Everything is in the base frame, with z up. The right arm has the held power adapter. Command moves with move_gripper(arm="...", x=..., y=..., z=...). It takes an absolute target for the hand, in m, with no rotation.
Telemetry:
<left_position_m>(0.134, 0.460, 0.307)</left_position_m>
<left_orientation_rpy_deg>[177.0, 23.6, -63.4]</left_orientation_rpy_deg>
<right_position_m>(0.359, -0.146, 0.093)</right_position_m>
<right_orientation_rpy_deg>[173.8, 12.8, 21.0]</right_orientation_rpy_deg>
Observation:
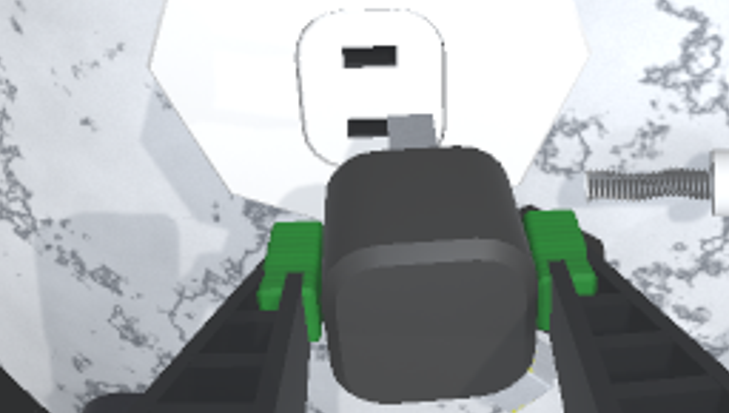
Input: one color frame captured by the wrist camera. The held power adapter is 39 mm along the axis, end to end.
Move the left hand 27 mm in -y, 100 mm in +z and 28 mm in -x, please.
move_gripper(arm="left", x=0.106, y=0.433, z=0.407)
